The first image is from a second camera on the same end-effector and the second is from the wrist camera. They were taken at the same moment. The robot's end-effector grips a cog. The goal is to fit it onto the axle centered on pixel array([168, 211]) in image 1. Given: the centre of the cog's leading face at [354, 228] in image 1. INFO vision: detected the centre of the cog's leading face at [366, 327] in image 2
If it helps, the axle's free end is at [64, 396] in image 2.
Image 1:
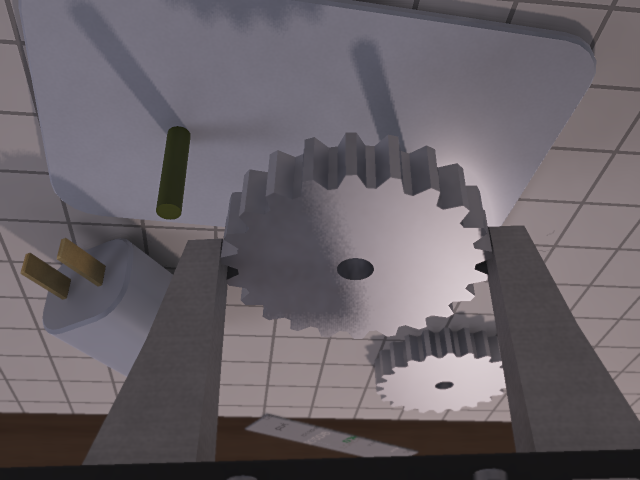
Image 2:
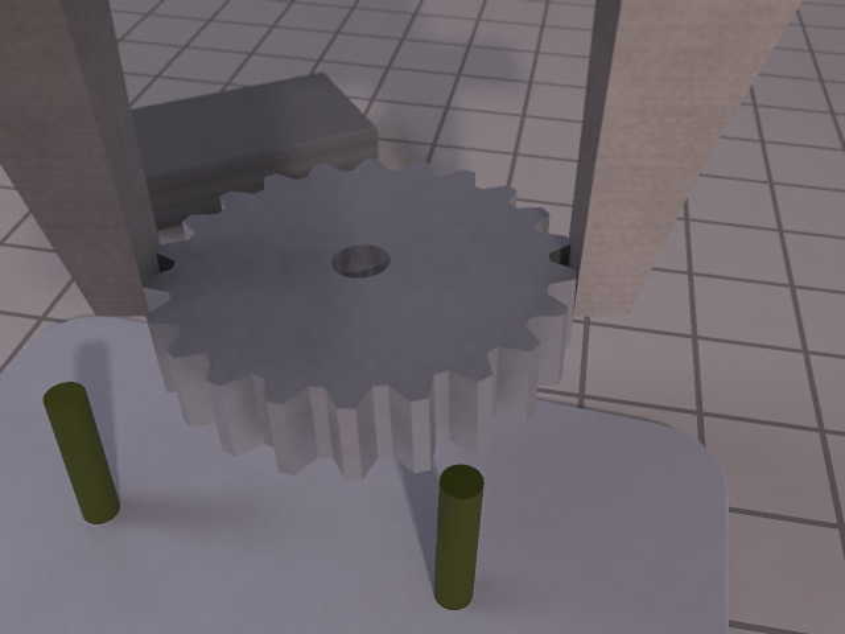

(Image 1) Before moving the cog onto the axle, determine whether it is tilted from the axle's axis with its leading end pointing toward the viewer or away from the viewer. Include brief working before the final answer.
Leading end at [354, 228]
10 mm back along its center line: [355, 268]
If it were straight, that would be at [358, 269]
The difference has a component of 0.9 px toward the viewer
At about 3.08 px/mm, that's 0.9 / 3.08 = 0.3 mm
Its back end leans asin(0.3 / 10) = 2° that way, so its leading end points away from the viewer
Answer: away

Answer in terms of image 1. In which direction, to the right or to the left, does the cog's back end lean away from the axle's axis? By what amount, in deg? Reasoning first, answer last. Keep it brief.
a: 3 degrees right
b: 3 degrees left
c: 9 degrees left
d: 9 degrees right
Leading end at [354, 228]
10 mm back along its center line: [355, 268]
If it were straight, that would be at [358, 269]
The difference has a component of 2.9 px to the left
At about 5.24 px/mm, that's 2.9 / 5.24 = 0.6 mm
Its back end leans asin(0.6 / 10) = 3° that way, so its leading end points to the right
Answer: b

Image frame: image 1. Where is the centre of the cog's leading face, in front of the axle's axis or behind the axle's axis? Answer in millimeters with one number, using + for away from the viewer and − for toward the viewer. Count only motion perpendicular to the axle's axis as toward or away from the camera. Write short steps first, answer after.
Image 1: leading end at [354, 228], axle at [168, 211]
Image 2: leading end at [366, 327], axle at [64, 396]
Let g be the gap along the axis, d the offset away from image 1's camera, and s the offset to the right in image 1
s ≈ 38.1 mm
In image 1 it looks -1.7 mm out along the axis: 0.78 g + 0.62 d - 0.1 s = -1.7
In image 2 it looks -3.0 mm out along the axis: 0.75 g - 0.53 d - 0.4 s = -3.0
Solving: g = 9.9 mm, d = -9.1 mm
Answer: -9.1

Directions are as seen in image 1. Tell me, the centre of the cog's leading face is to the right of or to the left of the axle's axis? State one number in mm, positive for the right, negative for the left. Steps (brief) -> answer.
Leading end at [354, 228], axle at [168, 211]
Gap along the axis ≈ 9.9 mm
Pushed straight on, it lands at [352, 190]
Its miss has a component of 182.5 px to the right
Scale that way ≈ 4.8 px/mm
Offset = 182.5 / 4.8 = 38.0 mm
Answer: 38.0

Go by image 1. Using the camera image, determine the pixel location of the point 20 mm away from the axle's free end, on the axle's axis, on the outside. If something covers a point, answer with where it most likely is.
[158, 291]

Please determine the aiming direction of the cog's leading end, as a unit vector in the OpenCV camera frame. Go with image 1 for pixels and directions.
[0.02, -0.77, 0.63]

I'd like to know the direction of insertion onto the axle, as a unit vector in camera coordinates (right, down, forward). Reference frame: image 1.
[-0.03, -0.80, 0.60]

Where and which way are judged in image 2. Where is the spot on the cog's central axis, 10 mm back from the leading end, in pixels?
[361, 261]

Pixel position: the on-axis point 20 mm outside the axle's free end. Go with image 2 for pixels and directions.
[24, 272]

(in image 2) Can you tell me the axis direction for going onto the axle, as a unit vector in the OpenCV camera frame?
[-0.02, 0.77, 0.64]

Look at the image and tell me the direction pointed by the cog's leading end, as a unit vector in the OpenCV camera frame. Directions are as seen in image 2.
[0.03, 0.79, 0.61]

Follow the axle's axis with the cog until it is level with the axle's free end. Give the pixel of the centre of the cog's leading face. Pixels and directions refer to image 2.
[367, 384]

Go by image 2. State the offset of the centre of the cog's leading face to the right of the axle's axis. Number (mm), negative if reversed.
38.3

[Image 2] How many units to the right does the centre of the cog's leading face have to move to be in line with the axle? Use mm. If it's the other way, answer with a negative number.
-38.3

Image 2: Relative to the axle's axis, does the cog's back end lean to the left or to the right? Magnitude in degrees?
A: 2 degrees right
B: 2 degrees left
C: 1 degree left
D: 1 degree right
B

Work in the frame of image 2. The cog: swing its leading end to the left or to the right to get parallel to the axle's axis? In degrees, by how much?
2 degrees left

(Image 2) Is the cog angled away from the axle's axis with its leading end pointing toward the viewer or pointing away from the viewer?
toward

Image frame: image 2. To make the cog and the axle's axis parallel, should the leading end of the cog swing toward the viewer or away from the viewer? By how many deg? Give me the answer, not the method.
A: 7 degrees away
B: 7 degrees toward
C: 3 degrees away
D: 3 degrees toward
C
